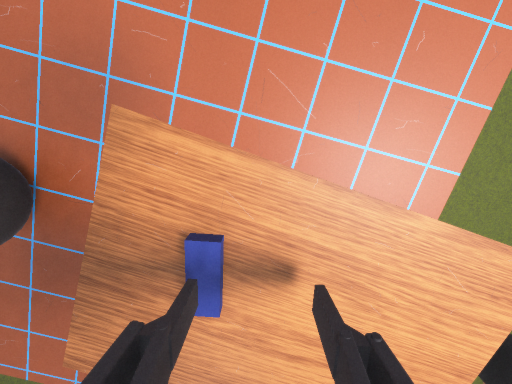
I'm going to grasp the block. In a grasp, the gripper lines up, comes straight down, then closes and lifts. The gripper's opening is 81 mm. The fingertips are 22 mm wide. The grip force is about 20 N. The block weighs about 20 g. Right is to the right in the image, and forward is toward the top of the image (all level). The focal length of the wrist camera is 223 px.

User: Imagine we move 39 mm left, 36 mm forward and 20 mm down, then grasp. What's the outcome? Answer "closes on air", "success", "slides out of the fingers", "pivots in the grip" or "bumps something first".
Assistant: success
